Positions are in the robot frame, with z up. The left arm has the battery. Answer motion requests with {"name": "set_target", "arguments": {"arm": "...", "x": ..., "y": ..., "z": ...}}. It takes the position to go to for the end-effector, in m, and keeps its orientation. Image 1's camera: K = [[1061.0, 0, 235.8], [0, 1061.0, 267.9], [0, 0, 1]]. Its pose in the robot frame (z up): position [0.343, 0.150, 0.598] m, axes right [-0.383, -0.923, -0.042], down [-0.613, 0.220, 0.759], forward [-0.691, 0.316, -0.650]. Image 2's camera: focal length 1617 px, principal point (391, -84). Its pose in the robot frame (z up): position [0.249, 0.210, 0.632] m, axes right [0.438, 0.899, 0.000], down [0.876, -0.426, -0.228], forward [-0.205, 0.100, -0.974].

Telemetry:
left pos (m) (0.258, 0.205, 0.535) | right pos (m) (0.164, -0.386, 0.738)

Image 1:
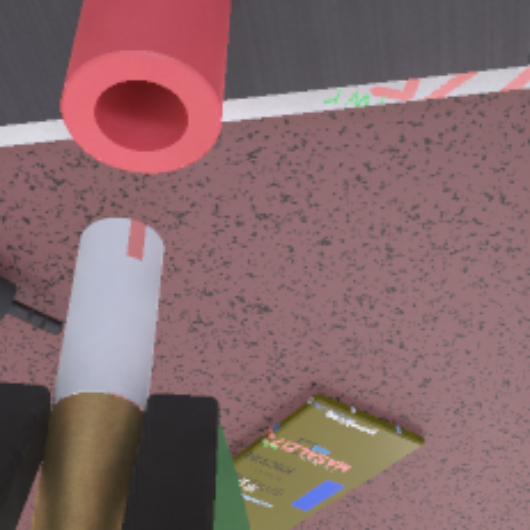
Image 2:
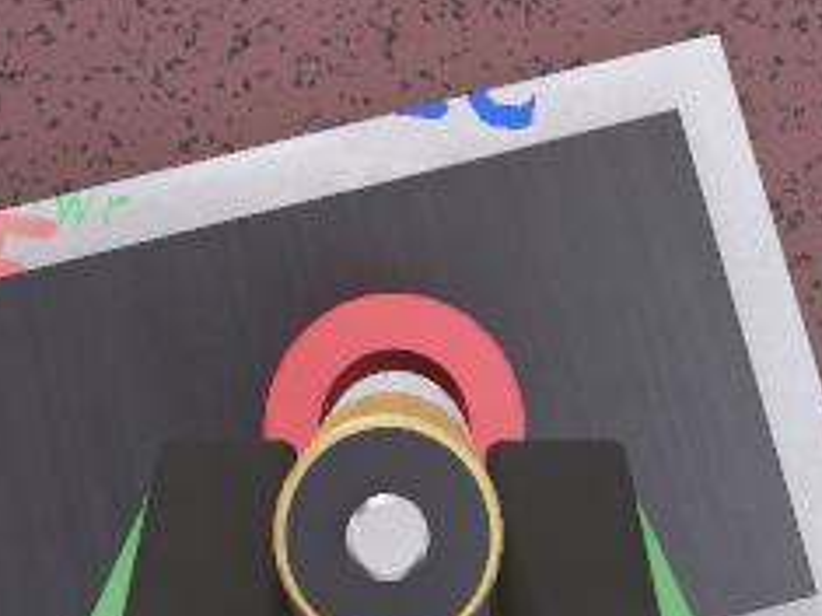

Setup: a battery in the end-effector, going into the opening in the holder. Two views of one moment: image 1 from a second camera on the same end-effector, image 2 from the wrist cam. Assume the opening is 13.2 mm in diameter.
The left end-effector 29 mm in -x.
{"name": "set_target", "arguments": {"arm": "left", "x": 0.229, "y": 0.205, "z": 0.535}}
